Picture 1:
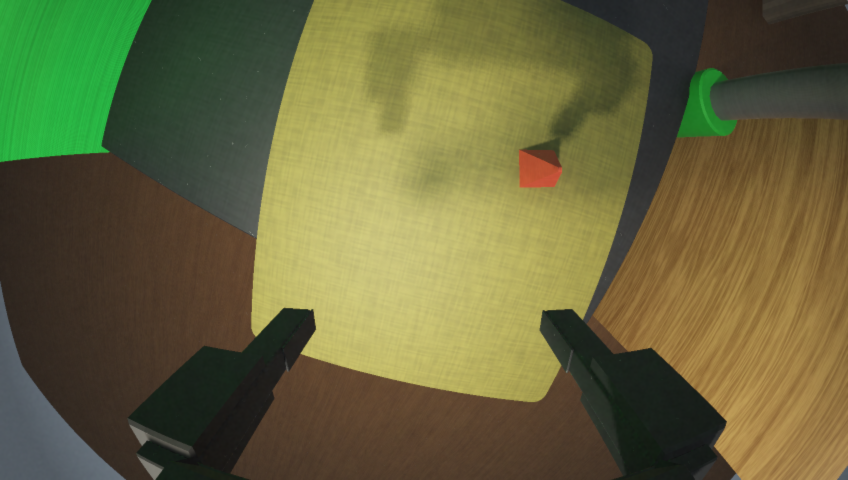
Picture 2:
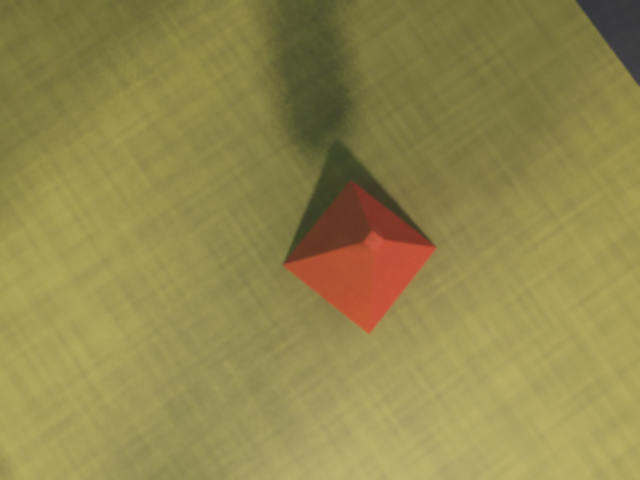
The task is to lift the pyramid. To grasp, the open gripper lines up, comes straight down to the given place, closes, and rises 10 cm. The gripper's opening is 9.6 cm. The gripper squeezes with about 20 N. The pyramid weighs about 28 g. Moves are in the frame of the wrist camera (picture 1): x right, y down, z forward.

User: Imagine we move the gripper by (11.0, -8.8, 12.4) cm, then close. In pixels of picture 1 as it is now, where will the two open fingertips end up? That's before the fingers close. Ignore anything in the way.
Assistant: (501, 173) and (603, 179)

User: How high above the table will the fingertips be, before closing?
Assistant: 5.3 cm

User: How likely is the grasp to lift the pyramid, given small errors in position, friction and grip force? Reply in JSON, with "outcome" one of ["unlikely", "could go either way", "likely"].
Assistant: {"outcome": "could go either way"}
